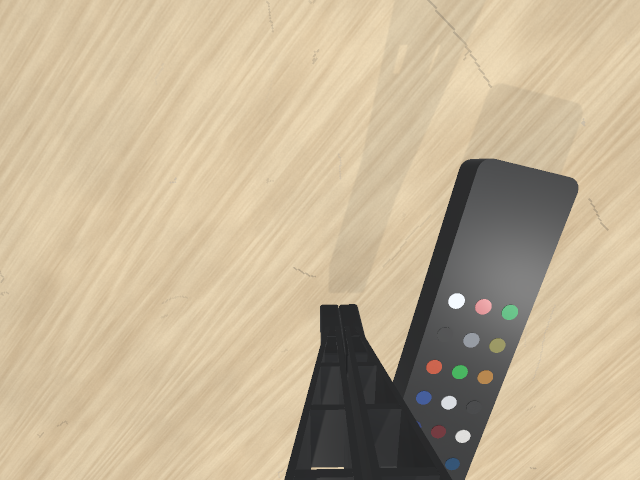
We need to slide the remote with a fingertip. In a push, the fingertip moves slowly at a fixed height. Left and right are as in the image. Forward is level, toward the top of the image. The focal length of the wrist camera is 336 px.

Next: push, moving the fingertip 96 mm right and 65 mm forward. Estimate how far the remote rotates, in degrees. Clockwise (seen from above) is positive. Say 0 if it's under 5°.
25

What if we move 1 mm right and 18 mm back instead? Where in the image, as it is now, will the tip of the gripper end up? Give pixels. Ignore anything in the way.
[340, 353]

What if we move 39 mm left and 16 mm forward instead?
[250, 282]

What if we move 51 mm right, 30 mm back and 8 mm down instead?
[438, 363]

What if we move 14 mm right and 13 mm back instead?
[368, 341]

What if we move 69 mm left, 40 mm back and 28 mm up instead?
[168, 443]

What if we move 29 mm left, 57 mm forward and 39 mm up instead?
[254, 199]
